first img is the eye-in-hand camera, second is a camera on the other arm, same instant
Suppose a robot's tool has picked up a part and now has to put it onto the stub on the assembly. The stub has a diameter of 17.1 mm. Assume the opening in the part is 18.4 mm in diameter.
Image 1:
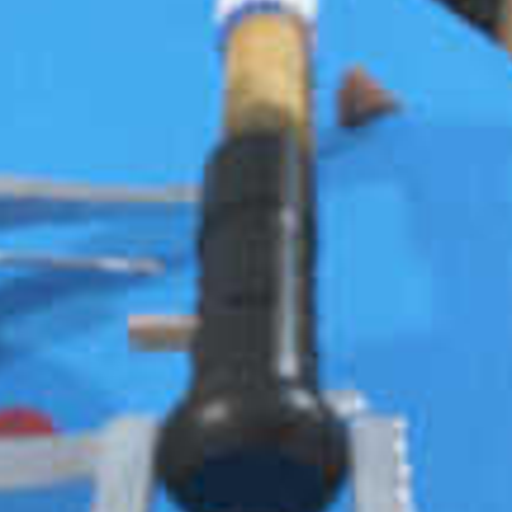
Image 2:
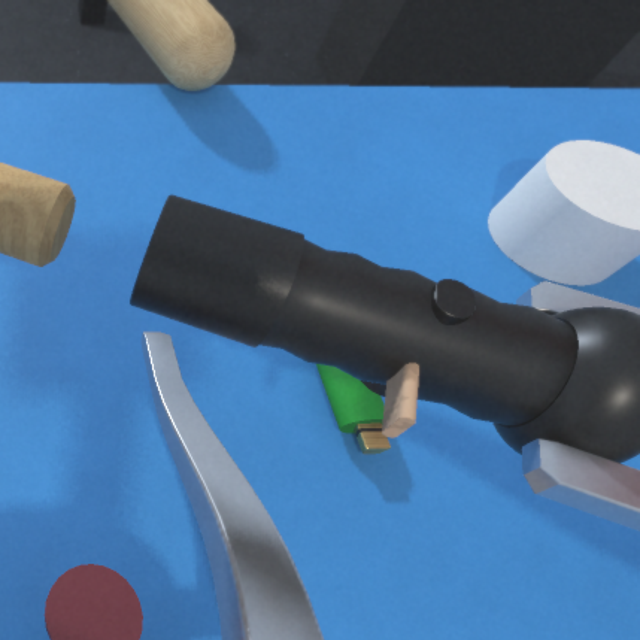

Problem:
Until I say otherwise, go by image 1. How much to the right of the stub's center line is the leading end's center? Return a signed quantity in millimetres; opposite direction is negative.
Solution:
0
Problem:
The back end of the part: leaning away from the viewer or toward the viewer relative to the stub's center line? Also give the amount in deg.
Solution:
toward, 1°
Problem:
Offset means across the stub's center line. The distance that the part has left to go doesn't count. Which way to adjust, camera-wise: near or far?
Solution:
Far.
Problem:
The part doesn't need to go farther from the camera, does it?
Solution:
Yes, it does.
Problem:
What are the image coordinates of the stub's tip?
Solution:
[262, 139]
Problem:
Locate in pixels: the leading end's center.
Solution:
[259, 176]
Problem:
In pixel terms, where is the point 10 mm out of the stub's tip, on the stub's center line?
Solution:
[261, 165]
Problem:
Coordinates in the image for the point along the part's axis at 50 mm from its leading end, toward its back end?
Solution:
[255, 348]
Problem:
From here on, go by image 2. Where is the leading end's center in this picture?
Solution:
[149, 250]
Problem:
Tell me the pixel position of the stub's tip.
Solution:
[63, 229]
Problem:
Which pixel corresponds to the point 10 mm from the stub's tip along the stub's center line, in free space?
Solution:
[110, 245]
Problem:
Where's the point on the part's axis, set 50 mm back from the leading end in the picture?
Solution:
[426, 339]
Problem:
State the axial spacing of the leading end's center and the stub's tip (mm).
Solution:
17 mm
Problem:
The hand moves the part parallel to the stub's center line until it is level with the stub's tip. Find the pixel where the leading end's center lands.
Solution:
[64, 222]
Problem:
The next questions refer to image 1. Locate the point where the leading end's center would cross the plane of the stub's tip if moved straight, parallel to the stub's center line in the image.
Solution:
[261, 130]
